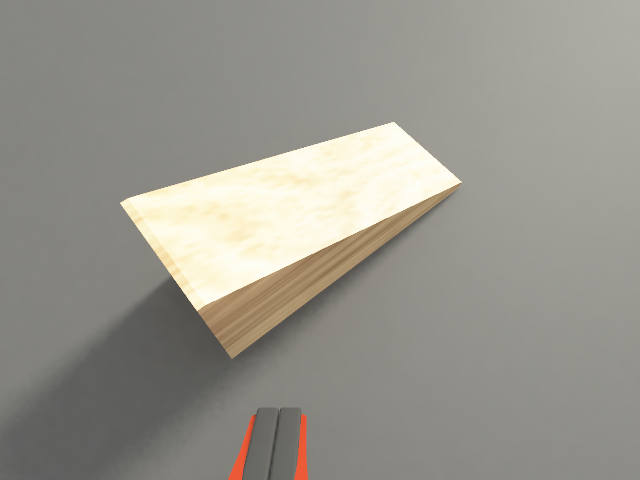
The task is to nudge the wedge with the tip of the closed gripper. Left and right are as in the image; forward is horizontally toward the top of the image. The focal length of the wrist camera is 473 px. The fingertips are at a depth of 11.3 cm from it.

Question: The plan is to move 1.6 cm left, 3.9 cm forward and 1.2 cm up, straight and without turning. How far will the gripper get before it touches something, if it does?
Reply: About 2.0 cm

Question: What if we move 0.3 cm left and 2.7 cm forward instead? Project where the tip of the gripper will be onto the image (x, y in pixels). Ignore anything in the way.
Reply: [271, 311]

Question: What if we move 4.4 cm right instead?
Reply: [464, 419]

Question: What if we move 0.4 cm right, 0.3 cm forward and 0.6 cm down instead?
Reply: [299, 412]
